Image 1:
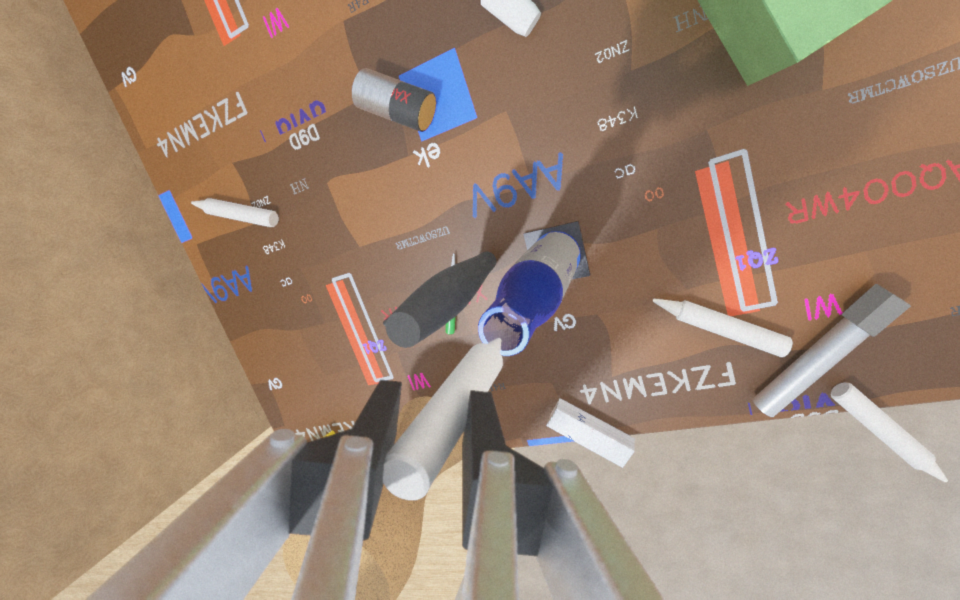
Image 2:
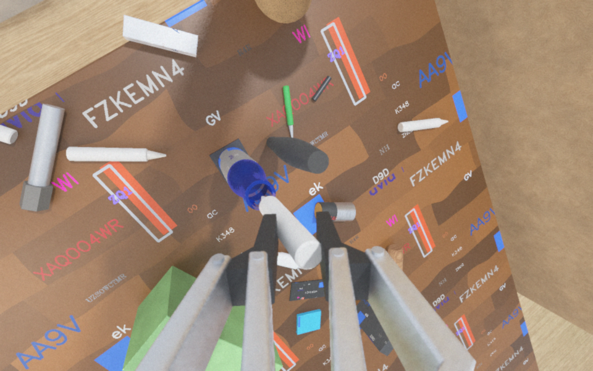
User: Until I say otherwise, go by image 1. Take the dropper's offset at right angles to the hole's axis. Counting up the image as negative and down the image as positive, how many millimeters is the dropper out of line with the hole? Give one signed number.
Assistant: +0.8 mm
